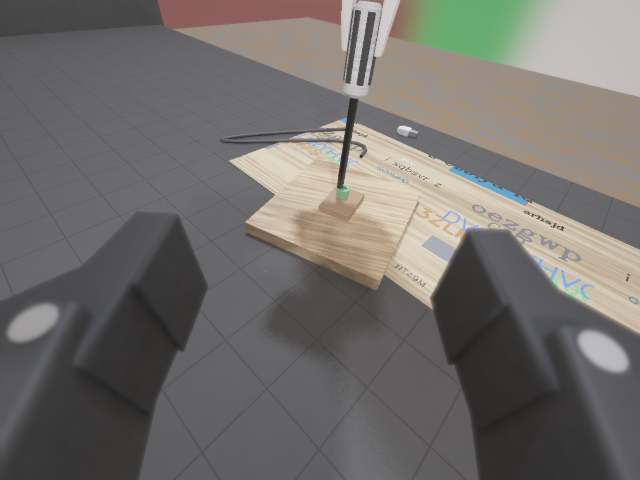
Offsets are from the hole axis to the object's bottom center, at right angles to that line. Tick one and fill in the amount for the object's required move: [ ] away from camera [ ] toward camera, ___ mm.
Away from camera, 3.3 mm

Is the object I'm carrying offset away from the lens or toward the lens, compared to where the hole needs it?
It's offset toward the lens.

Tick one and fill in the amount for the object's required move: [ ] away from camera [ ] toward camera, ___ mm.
Away from camera, 3.3 mm

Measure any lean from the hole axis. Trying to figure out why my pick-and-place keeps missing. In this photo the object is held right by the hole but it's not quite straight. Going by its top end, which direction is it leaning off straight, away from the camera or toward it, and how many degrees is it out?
Away from the camera, 5.8°

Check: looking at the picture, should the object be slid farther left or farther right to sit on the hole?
Farther right

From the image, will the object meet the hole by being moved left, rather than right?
No
